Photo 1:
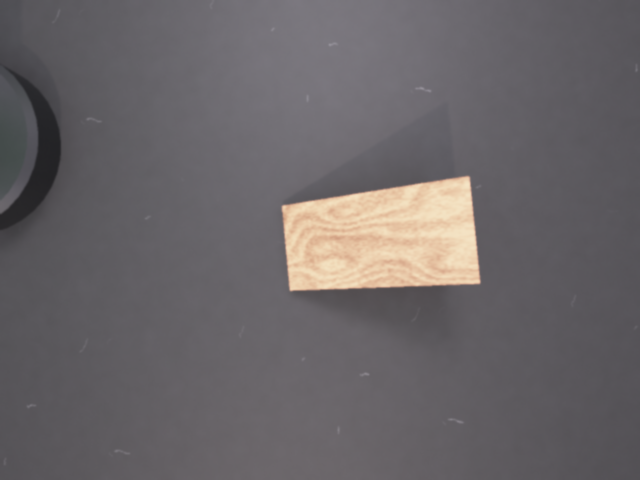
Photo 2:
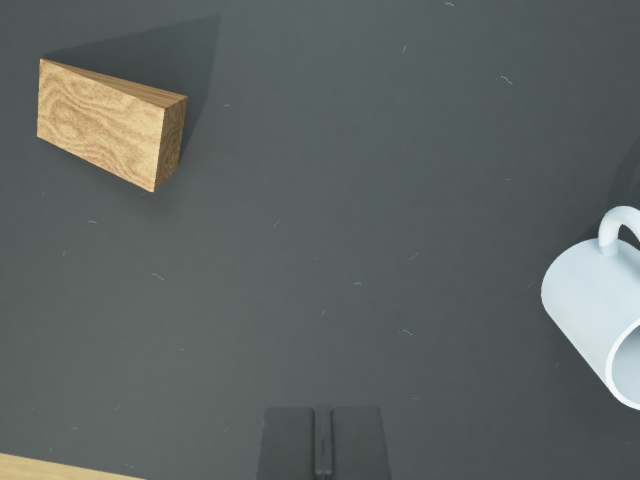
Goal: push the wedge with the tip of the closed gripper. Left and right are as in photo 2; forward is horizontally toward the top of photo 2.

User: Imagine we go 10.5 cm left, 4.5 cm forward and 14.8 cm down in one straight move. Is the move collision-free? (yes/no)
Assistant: yes
